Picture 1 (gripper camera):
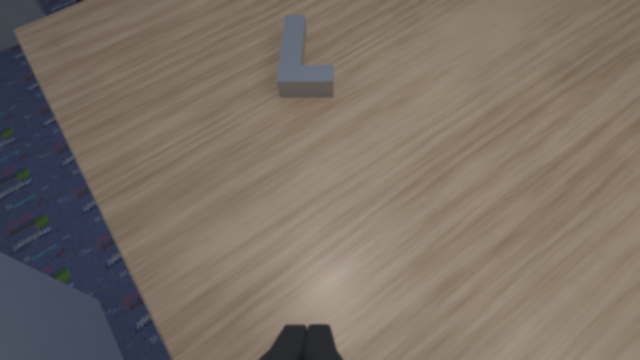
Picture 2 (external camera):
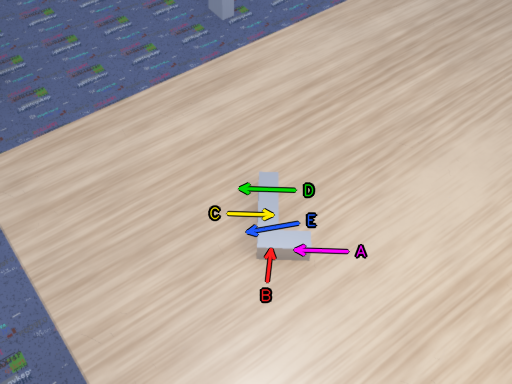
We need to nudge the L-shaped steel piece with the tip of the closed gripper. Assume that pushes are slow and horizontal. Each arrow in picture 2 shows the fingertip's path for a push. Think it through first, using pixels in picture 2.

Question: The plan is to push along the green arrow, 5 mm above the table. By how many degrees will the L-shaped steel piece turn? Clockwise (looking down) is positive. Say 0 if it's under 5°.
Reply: Center of mass: (274, 221)
Path: (294, 190) to (240, 188)
Looking along the push, its line passes 48 mm right of the center of mass.
Pushing on the right turns it counterclockwise.
Answer: -46
